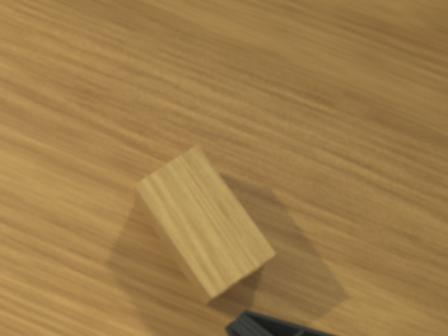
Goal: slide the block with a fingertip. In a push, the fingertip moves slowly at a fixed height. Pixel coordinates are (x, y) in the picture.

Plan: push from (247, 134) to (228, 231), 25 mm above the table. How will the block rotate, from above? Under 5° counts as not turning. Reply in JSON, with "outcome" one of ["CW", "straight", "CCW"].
{"outcome": "CW"}
